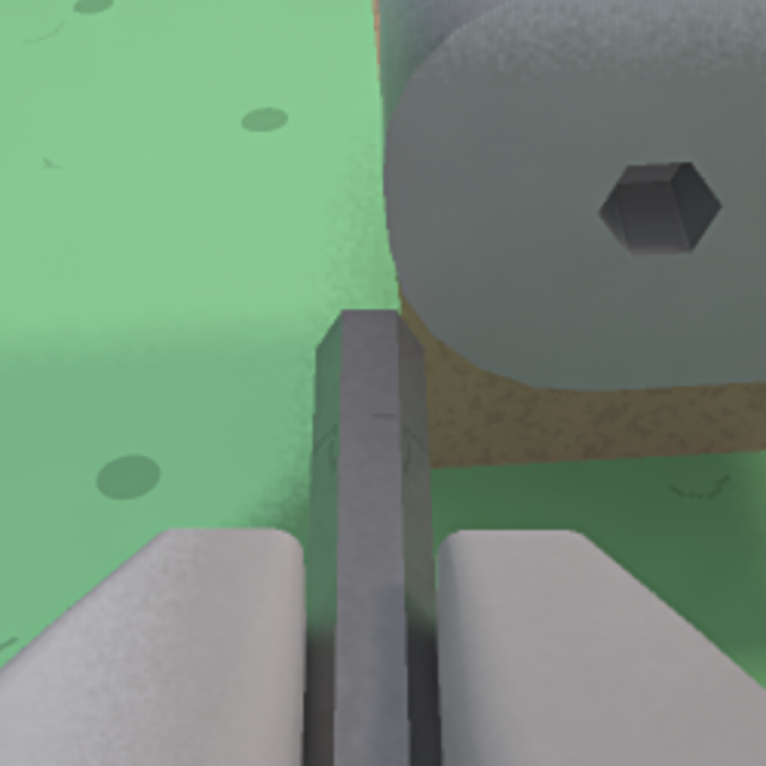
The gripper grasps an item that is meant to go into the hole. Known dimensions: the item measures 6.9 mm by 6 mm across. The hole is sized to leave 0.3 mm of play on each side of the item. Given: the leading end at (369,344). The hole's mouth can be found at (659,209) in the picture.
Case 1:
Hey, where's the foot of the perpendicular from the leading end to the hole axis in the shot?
(660,211)
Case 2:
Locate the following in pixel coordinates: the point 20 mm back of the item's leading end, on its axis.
(370,577)
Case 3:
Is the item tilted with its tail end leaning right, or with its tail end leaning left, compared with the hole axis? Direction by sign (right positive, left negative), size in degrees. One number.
0
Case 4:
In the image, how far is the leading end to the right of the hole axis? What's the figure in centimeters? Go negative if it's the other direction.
-1.92
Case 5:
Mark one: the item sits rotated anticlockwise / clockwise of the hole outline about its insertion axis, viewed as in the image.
clockwise
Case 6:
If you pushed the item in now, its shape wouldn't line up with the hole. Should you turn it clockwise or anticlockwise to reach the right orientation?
Turn it anticlockwise.
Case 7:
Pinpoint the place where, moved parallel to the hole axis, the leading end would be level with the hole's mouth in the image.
(369,342)
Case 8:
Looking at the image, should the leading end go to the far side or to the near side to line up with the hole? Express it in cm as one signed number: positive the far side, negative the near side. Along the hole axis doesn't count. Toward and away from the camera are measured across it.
-0.77
